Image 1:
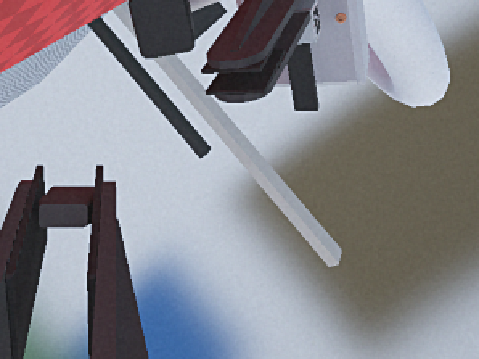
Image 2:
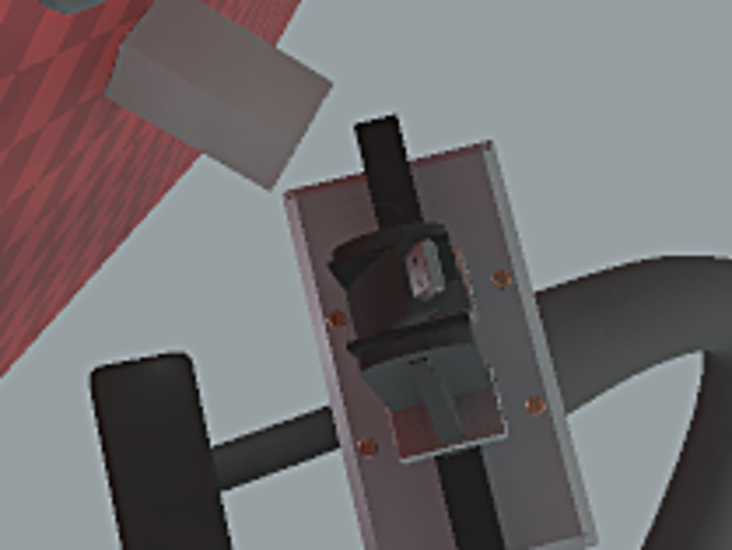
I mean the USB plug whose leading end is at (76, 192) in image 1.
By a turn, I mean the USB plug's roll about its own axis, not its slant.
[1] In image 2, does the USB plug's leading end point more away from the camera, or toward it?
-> toward
